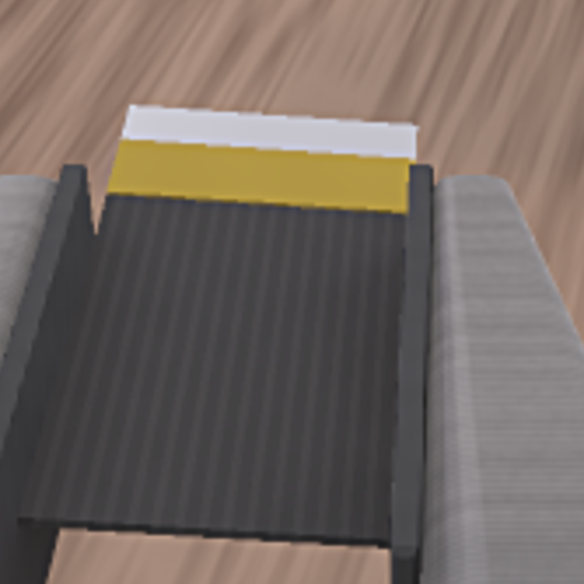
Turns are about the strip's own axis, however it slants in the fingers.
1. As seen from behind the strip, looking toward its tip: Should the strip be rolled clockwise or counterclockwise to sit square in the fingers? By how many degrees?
5° counterclockwise
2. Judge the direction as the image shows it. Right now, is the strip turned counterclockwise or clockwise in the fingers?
Clockwise
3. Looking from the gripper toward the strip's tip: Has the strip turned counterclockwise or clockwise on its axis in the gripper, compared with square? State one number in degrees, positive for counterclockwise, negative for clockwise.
-5
